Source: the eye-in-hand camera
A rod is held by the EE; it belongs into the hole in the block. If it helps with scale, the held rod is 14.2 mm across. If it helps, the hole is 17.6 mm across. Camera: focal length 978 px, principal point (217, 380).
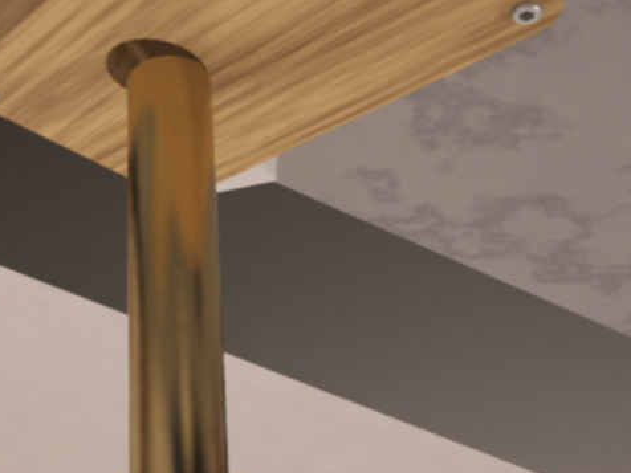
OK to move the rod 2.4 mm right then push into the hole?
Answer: No. That move goes the wrong way. Swing the rod's back end 8 degrees left and 7 degrees away from the camera, pivoting on its tip. Move the rod 2.4 mm left. Then push it straight in.

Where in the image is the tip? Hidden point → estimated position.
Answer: (169, 84)

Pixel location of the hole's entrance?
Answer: (157, 71)

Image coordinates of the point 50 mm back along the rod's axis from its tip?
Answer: (176, 357)

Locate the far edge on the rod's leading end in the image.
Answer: (165, 111)

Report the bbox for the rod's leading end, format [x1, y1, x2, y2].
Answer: [127, 55, 211, 111]

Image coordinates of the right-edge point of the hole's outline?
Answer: (208, 81)

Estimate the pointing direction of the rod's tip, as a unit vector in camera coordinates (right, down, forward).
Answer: [-0.04, -0.93, 0.37]

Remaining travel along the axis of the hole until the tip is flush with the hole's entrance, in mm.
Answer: 2.8 mm

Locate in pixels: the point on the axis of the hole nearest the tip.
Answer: (154, 85)

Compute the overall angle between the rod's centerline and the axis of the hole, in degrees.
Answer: 11 degrees
